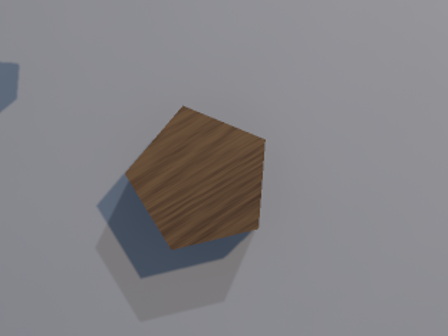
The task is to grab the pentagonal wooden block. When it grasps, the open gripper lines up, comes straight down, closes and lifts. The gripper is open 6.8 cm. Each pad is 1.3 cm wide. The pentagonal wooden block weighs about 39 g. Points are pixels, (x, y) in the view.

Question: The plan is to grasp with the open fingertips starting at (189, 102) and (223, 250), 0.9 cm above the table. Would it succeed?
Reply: Yes.
